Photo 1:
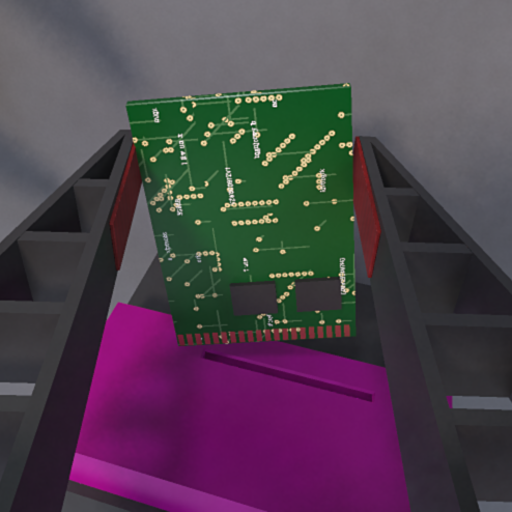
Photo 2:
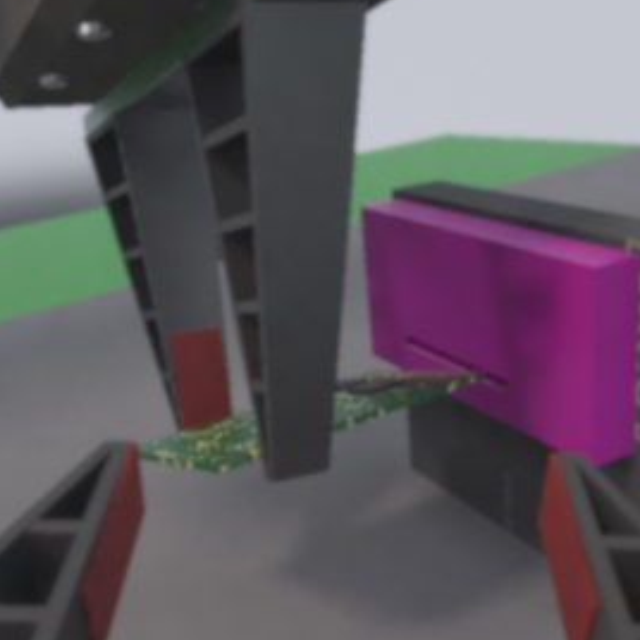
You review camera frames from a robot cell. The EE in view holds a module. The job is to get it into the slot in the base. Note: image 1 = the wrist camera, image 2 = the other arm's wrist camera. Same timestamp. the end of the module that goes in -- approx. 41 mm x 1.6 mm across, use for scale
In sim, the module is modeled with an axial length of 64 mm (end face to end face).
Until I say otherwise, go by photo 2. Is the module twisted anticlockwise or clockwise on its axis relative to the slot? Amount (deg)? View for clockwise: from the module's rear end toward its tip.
anticlockwise, 14°

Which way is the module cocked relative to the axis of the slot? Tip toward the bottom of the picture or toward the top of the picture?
up

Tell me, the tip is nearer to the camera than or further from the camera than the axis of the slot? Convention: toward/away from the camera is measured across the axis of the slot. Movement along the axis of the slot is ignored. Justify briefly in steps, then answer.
Photo 2: tip at (422, 374), slot at (452, 361)
Photo 1: tip at (266, 339), slot at (285, 374)
Let g be the gap along the axis, d the offset away from photo 2's camera, and s the offset downward in photo 2
s ≈ 1.1 mm
In photo 2 it looks 7.2 mm out along the axis: 0.86 g + 0.52 d = 7.2
In photo 1 it looks -5.4 mm across the axis (right is positive): 0.95 d - 0.31 s = -5.4
Solving: g = 11.6 mm, d = -5.3 mm
Final answer: nearer

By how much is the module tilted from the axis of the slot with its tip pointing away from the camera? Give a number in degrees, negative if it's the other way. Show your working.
If it were straight, the module would be seen about 61° from end-on
It's seen about 53° from end-on
Its rear end leans 61 - 53 = 8° nearer to the camera, so its tip points further from the camera
Final answer: 8
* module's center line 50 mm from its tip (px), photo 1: (244, 157)
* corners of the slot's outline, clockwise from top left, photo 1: (205, 350), (372, 392), (372, 400), (202, 356)
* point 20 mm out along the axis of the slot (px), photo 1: (292, 315)
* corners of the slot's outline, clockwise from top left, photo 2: (405, 336), (506, 381), (506, 390), (405, 343)
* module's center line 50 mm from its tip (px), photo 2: (231, 439)
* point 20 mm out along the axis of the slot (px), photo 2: (379, 382)
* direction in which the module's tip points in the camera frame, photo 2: [0.80, -0.28, 0.53]
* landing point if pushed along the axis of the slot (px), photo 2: (464, 362)
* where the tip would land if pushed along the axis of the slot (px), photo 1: (263, 372)

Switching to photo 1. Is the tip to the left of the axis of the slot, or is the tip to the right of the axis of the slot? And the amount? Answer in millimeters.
left, 5.4 mm

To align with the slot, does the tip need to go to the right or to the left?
right
